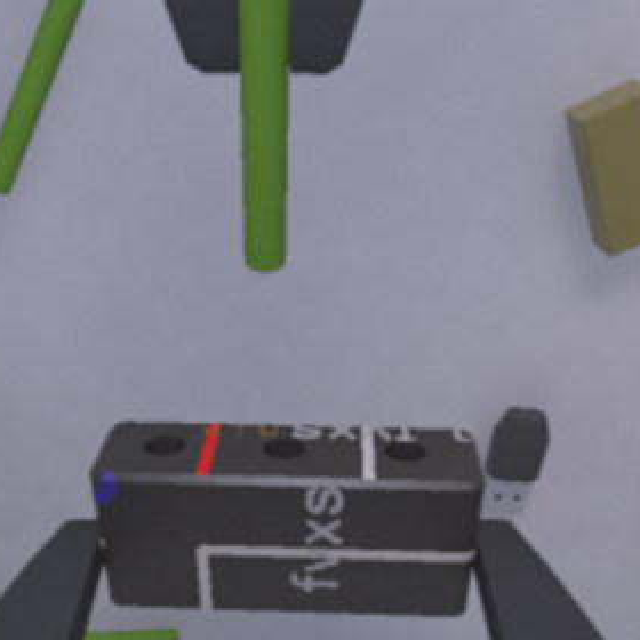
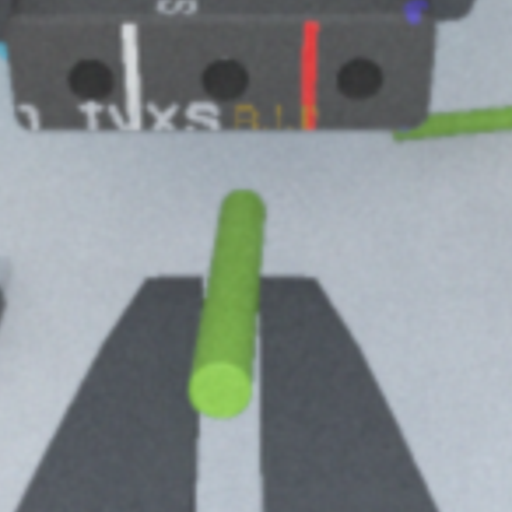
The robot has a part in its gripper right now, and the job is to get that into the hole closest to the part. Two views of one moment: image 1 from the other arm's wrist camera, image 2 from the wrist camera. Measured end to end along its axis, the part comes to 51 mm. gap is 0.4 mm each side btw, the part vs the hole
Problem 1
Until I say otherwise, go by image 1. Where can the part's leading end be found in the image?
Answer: (265, 262)
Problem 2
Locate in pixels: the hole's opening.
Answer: (284, 448)
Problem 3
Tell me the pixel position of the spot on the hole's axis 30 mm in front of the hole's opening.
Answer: (282, 266)
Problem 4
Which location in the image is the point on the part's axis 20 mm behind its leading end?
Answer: (264, 123)
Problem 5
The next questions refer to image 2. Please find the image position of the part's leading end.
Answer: (243, 209)
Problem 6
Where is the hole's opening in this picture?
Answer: (225, 79)
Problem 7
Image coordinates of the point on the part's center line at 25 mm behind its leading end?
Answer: (233, 285)
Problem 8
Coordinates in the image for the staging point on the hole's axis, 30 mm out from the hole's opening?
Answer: (221, 192)
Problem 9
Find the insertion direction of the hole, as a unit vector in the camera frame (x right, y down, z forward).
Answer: [0.02, -0.64, 0.77]
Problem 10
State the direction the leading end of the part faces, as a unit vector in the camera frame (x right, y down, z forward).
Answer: [0.06, -0.43, 0.90]
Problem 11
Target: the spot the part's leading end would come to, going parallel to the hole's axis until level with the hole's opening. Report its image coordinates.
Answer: (244, 97)
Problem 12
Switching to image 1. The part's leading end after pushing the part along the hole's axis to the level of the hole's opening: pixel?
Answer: (268, 439)
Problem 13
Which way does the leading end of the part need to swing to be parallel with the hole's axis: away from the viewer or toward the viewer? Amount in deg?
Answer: Toward, 14.3°
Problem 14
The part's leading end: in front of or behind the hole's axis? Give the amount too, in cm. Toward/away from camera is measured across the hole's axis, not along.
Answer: Behind, 0.32 cm
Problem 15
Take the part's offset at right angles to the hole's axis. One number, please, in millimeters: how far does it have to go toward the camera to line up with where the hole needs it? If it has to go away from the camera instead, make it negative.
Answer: +3.2 mm
